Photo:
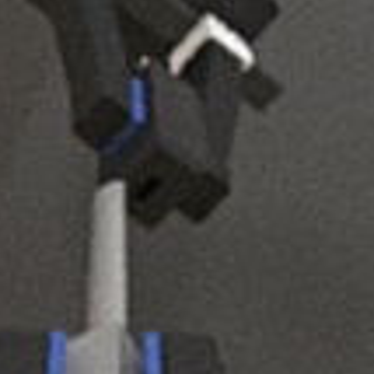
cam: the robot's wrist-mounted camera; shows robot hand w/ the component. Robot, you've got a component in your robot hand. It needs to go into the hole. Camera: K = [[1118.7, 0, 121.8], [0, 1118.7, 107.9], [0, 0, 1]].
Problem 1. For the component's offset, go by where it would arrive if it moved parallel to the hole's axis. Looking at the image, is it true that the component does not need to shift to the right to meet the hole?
No
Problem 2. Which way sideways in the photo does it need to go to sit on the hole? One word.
right
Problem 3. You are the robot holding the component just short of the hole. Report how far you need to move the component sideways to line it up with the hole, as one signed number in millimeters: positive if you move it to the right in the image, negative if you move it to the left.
+8.0 mm
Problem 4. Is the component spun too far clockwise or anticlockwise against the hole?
clockwise
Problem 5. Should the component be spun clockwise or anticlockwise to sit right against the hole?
anticlockwise
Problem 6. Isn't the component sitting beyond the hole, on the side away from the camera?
No
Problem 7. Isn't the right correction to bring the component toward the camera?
No
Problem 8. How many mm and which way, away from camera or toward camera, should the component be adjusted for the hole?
3.7 mm away from the camera.
